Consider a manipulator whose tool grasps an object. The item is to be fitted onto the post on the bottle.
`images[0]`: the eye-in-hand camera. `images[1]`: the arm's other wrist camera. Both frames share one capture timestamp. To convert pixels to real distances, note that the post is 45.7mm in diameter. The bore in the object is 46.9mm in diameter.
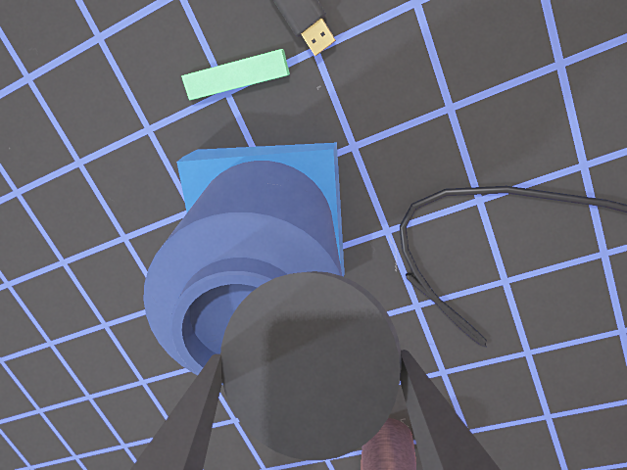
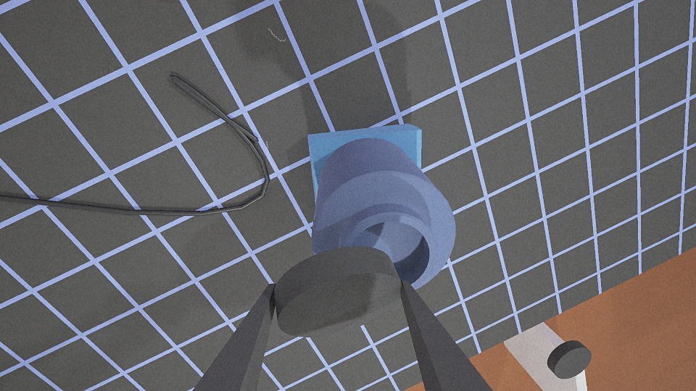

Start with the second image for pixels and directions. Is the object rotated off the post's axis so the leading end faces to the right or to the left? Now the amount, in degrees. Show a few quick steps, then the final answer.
Leading end at (335, 282)
10 mm back along its center line: (341, 304)
If it were straight, that would be at (335, 298)
The difference has a component of 4.6 px to the right
At about 2.55 px/mm, that's 4.6 / 2.55 = 1.8 mm
Its tail end leans asin(1.8 / 10) = 10° that way, so its leading end points to the left
Answer: left, 10°

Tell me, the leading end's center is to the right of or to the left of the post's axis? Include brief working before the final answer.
Leading end at (335, 282), post at (388, 258)
Gap along the axis ≈ 14.7 mm
Pushed straight on, it lands at (335, 262)
Its miss has a component of 54.0 px to the left
Scale that way ≈ 2.18 px/mm
Offset = 54.0 / 2.18 = 24.8 mm
Answer: left

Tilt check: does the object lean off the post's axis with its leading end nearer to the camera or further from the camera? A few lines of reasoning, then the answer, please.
If it were straight, the object would be seen about 37° from end-on
It's seen about 63° from end-on
Its tail end leans 63 - 37 = 26° further from the camera, so its leading end points nearer to the camera
Answer: nearer
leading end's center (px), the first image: (315, 356)
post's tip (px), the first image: (239, 334)
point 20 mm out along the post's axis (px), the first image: (229, 374)
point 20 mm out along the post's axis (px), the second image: (396, 285)
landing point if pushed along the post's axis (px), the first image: (314, 328)

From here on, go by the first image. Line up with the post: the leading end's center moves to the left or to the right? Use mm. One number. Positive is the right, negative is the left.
-24.3

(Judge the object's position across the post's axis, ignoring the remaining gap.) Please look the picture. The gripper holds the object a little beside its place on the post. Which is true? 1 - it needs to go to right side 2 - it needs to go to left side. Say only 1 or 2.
2
